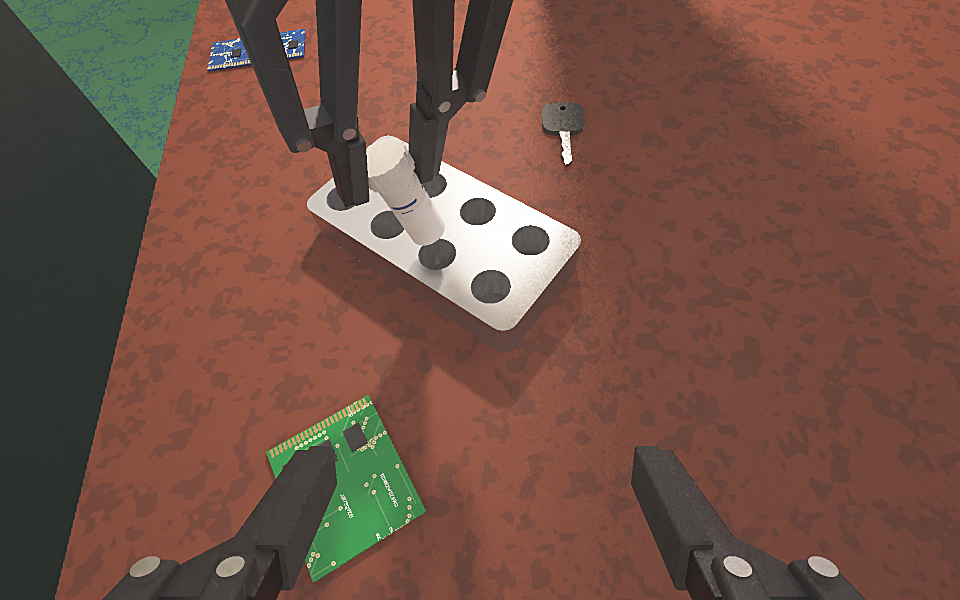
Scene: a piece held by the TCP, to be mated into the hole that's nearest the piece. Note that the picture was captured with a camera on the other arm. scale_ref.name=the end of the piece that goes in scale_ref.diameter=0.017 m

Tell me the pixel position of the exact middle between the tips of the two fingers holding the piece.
(389, 183)

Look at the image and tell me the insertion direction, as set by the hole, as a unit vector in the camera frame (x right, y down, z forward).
[0.06, 0.51, 0.86]

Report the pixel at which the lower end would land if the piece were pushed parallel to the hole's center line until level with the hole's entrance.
(432, 247)

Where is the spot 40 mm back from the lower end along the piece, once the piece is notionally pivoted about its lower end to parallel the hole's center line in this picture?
(413, 169)

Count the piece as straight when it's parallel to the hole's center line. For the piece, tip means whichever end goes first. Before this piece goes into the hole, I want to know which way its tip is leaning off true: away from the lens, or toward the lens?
Toward the lens

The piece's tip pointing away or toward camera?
toward

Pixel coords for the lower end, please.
(429, 232)

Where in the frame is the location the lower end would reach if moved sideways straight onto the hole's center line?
(433, 238)

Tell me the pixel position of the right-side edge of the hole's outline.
(455, 249)

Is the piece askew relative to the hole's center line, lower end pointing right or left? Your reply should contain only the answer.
Right

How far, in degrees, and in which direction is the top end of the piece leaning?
14° to the left

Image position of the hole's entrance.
(437, 253)

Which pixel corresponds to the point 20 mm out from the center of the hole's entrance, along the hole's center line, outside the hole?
(431, 227)

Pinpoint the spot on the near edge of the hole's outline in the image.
(440, 269)

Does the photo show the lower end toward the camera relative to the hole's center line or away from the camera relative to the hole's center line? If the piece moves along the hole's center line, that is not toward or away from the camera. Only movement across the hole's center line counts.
Away

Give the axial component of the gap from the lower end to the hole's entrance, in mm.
12.2 mm

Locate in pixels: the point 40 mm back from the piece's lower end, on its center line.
(389, 170)

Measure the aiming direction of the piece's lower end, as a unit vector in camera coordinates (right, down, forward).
[0.32, 0.52, 0.80]
